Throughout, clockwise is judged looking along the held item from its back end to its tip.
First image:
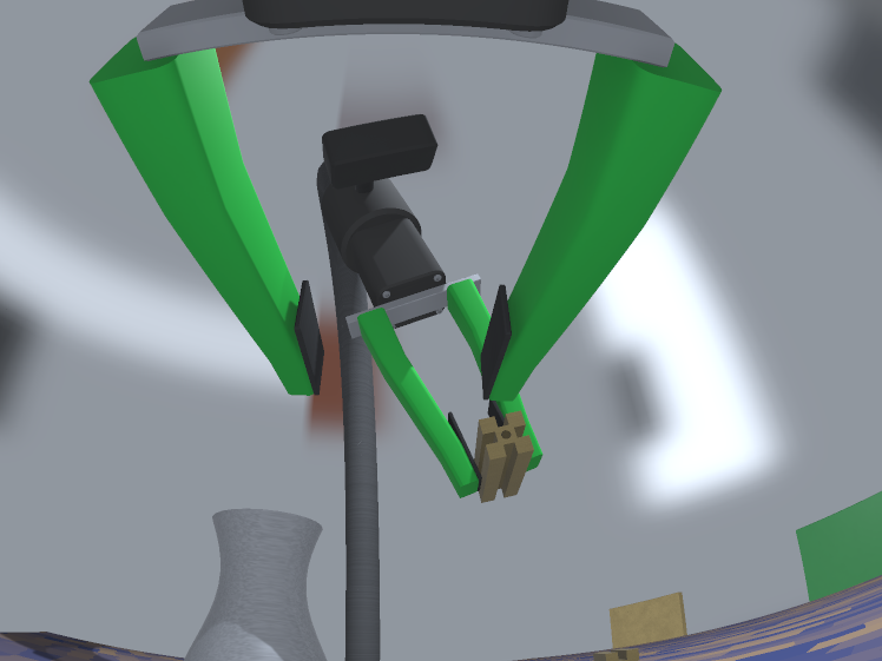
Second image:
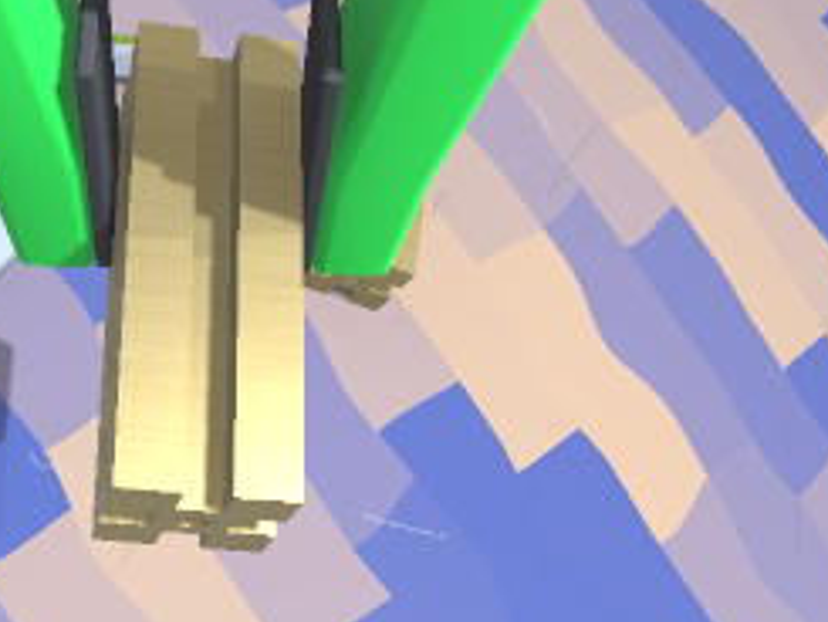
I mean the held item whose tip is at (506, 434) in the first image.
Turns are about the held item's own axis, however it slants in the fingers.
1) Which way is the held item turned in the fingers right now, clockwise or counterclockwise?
counterclockwise

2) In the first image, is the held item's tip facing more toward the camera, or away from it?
toward

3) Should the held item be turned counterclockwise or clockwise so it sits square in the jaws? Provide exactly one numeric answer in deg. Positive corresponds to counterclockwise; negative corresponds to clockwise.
-10
